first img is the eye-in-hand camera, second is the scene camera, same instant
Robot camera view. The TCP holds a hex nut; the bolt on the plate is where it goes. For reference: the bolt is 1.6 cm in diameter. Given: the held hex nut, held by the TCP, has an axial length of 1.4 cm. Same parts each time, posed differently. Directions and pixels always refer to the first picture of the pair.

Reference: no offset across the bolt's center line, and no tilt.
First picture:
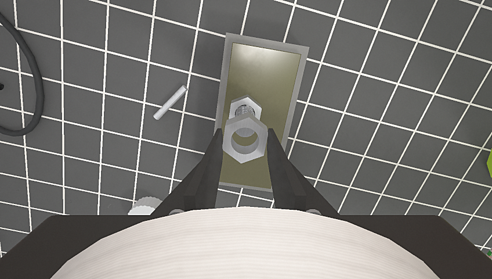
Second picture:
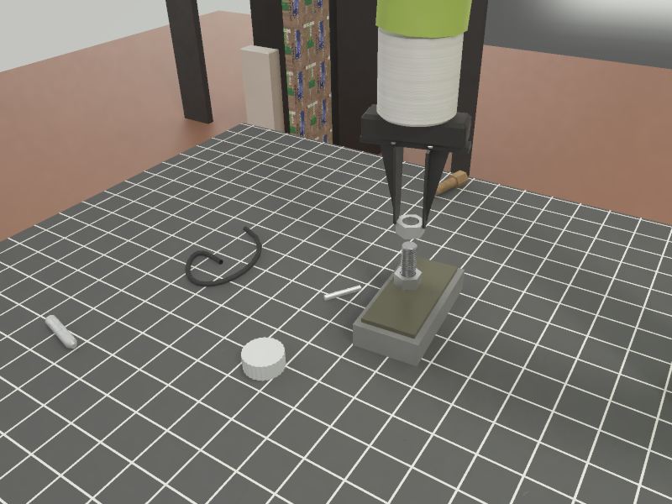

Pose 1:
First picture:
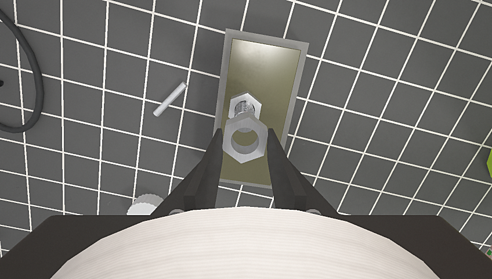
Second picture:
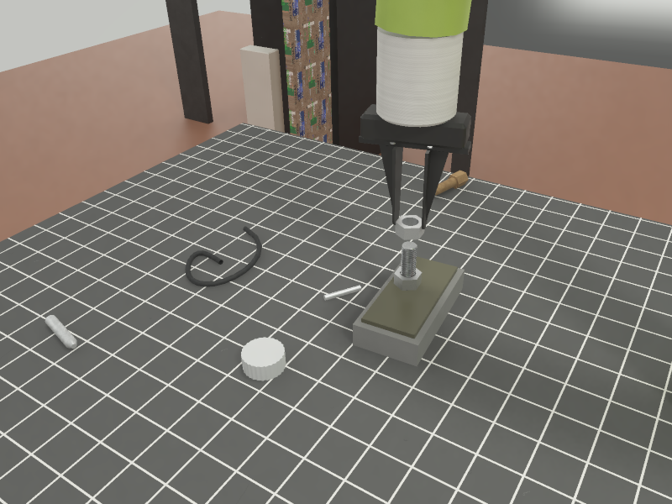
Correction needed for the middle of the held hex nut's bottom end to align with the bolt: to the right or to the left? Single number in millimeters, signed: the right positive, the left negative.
0
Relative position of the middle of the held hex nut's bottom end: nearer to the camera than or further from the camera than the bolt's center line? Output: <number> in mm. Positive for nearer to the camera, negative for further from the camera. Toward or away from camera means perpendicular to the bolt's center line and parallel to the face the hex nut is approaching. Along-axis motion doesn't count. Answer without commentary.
-3
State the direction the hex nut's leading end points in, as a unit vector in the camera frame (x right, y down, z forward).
[0.00, -0.36, 0.93]
